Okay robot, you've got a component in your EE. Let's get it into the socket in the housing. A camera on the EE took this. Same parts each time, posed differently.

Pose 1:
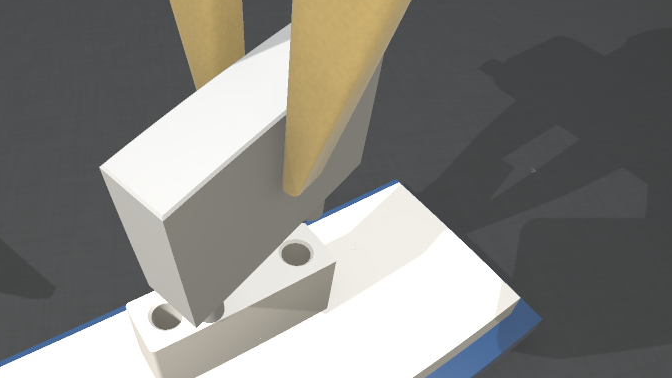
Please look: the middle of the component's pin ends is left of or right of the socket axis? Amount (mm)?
Right, 6 mm
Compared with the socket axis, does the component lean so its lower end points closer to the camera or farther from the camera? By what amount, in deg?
Farther, 11°
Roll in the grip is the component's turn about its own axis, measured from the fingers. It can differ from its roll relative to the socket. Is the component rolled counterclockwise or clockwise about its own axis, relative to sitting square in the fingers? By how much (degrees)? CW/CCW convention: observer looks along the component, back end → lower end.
0°
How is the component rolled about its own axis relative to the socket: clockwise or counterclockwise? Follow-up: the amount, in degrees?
Counterclockwise, 17°
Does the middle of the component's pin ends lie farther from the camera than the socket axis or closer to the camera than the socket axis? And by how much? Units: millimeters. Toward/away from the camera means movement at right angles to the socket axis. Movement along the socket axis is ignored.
Farther, 4 mm
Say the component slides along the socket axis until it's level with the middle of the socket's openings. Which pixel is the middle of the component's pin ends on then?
(261, 267)
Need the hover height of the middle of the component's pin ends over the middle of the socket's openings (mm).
3 mm

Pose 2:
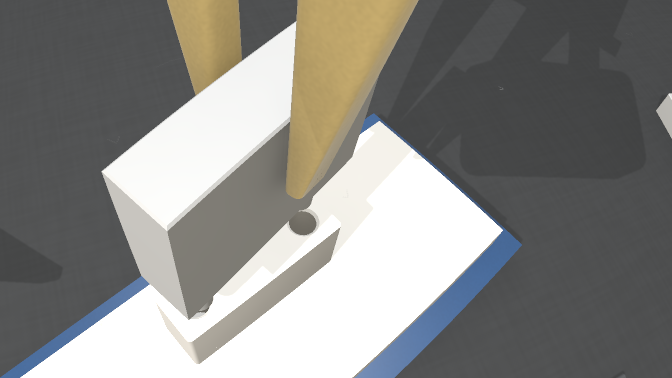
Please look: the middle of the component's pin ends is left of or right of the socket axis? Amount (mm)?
0 mm
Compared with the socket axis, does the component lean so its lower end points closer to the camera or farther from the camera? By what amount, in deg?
Farther, 2°
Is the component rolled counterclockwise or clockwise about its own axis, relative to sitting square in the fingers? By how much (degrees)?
0°
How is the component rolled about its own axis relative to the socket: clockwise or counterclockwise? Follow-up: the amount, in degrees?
Counterclockwise, 8°
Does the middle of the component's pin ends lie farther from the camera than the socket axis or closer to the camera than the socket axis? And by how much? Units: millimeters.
0 mm
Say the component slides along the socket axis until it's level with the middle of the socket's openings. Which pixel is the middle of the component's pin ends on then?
(251, 261)
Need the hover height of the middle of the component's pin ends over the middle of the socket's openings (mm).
7 mm
